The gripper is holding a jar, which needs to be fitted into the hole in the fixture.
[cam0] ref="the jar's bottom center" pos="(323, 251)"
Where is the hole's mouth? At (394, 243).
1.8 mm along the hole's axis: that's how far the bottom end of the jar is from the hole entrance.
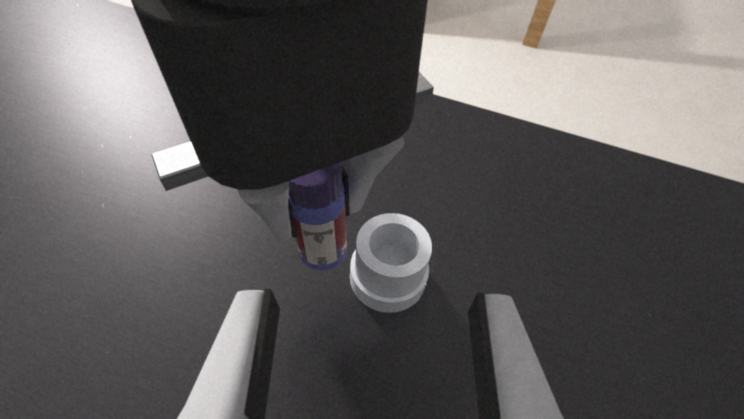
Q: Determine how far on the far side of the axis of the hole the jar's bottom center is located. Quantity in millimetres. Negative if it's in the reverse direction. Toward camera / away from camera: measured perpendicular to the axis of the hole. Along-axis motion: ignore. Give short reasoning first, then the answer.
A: Bottom at (323, 251), hole at (394, 243)
Gap along the axis ≈ 1.8 mm
Pushed straight in, it lands at (323, 253)
Its miss has a component of 15.5 px toward the camera
Scale that way ≈ 1.94 px/mm
Offset = 15.5 / 1.94 = 8.0 mm
So: -8.0
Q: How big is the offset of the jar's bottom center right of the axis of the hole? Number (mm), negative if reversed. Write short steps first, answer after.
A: Bottom at (323, 251), hole at (394, 243)
Gap along the axis ≈ 1.8 mm
Pushed straight in, it lands at (323, 253)
Its miss has a component of 69.9 px left
Scale that way ≈ 2.29 px/mm
Offset = 69.9 / 2.29 = 30.5 mm
So: -30.5
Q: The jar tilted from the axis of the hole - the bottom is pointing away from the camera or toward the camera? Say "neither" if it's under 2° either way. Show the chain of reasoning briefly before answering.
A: If it were straight, the jar would be seen about 32° from end-on
It's seen about 32° from end-on
Its upper end leans 32 - 32 = 0°
So: neither
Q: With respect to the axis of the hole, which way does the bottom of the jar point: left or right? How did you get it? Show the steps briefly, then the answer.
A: Bottom at (323, 251)
50 mm back along its center line: (313, 173)
If it were straight, that would be at (319, 172)
The difference has a component of 6.6 px left
At about 2.97 px/mm, that's 6.6 / 2.97 = 2.2 mm
Its upper end leans asin(2.2 / 50) = 3° that way, so its bottom points right
So: right
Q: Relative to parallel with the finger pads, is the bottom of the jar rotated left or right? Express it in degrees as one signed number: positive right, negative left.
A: 0
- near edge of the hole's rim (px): (393, 265)
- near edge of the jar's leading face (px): (320, 268)
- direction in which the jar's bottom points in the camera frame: [-0.02, 0.59, 0.80]
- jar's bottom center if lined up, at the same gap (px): (394, 241)
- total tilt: 3°
